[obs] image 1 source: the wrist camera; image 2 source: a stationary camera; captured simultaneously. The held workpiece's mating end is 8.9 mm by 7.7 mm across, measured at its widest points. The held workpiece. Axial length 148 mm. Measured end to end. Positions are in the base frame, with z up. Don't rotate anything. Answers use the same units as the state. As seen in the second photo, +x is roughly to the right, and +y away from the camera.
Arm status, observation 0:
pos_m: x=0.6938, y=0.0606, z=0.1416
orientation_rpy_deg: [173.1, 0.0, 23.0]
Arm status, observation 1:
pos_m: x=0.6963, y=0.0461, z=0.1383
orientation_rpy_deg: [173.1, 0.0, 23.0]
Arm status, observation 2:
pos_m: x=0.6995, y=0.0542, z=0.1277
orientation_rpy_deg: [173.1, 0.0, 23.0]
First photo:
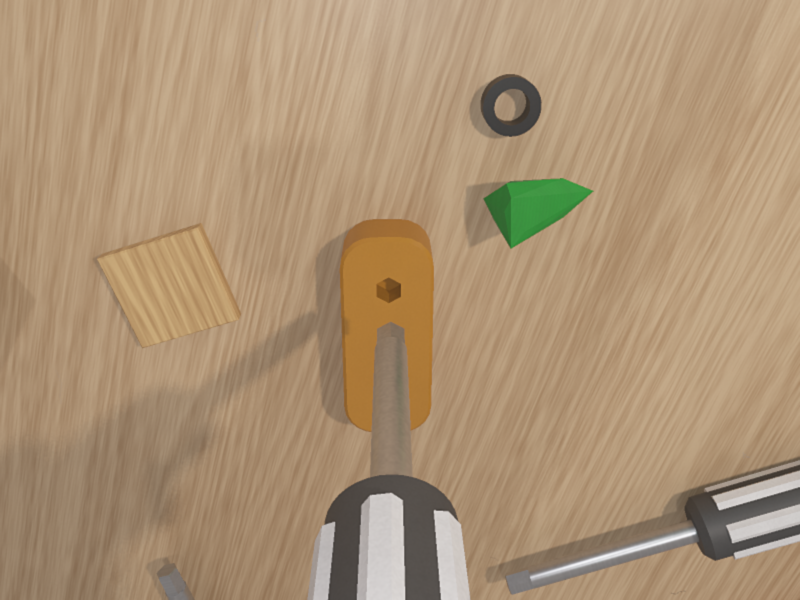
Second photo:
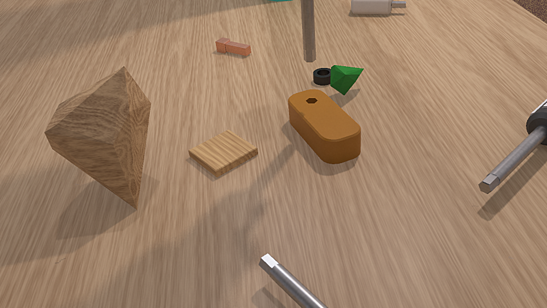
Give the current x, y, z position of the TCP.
x=0.6995, y=0.0542, z=0.1277
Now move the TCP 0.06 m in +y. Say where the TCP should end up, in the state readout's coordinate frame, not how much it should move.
x=0.6995, y=0.1142, z=0.1277
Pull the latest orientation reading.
[173.1, 0.0, 23.0]
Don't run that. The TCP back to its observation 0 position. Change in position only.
x=-0.0057, y=0.0064, z=0.0139
